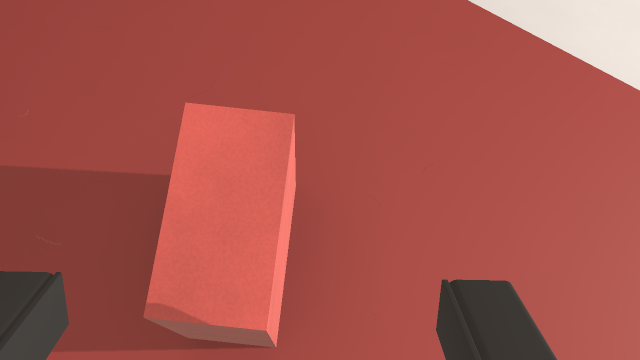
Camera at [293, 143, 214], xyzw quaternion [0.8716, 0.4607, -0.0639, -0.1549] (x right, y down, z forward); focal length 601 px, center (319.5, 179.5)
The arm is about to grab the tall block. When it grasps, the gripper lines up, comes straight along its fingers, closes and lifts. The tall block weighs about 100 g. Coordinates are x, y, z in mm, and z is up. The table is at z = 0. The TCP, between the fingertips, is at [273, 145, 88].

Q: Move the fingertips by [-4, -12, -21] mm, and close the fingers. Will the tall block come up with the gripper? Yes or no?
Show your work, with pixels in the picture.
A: Open fingertips: [45, 324] and [371, 330]
Their height above the table: 67 mm
Way in: clear.
Between the pads: nothing. They close 3 mm short of it.
Answer: No

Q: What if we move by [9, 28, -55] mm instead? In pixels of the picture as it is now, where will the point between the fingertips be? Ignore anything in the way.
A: [361, 298]
